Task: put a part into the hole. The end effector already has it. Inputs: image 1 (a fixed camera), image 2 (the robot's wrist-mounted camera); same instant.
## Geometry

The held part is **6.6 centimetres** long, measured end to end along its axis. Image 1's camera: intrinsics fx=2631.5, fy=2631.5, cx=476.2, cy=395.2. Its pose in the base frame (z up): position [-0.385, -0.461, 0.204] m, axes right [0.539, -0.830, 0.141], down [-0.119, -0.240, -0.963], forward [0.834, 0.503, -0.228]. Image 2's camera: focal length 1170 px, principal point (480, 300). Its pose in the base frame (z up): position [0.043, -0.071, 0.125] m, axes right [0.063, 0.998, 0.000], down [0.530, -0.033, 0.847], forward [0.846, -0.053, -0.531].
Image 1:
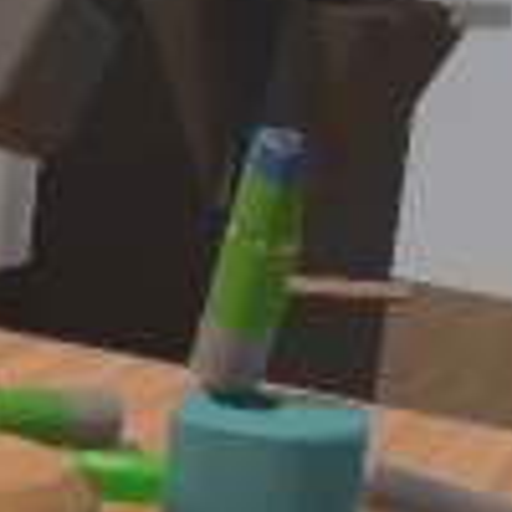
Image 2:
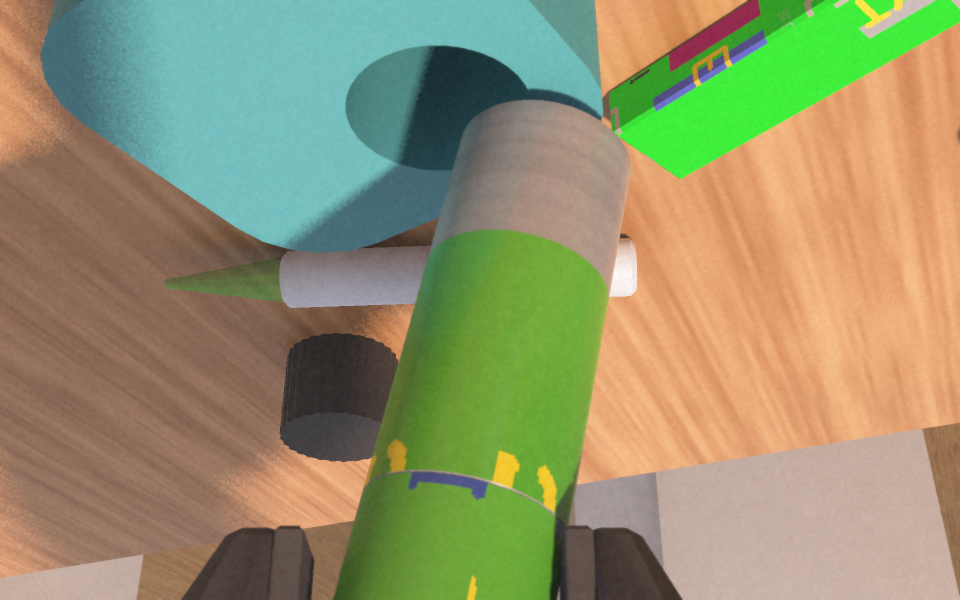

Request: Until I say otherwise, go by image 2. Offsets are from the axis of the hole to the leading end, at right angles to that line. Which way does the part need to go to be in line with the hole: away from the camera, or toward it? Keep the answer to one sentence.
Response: It needs to go toward the camera.
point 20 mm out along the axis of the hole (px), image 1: (254, 323)
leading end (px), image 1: (224, 377)
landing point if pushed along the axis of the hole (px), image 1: (222, 388)
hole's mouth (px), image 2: (439, 112)
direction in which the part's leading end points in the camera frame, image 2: [0.20, -0.82, 0.54]
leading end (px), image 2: (545, 158)
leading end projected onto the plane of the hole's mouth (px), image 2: (544, 137)
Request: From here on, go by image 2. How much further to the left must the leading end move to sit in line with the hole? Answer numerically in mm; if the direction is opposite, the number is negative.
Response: 11
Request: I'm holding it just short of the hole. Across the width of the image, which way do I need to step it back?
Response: To the left.
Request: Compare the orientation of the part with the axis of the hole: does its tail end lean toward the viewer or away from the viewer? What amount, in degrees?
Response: toward, 1.2 deg
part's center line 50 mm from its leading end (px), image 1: (275, 197)
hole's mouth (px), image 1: (245, 401)
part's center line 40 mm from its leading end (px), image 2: (467, 503)
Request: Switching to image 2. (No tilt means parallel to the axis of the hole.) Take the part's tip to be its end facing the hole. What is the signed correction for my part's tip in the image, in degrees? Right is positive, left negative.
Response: -11.6°
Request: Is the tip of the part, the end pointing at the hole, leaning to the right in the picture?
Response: Yes
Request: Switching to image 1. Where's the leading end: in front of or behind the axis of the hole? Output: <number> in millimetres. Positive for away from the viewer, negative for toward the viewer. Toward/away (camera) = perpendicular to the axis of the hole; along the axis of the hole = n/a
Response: 10
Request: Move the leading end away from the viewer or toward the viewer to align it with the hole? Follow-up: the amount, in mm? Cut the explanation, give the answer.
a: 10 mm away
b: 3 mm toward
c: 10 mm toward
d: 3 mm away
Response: c
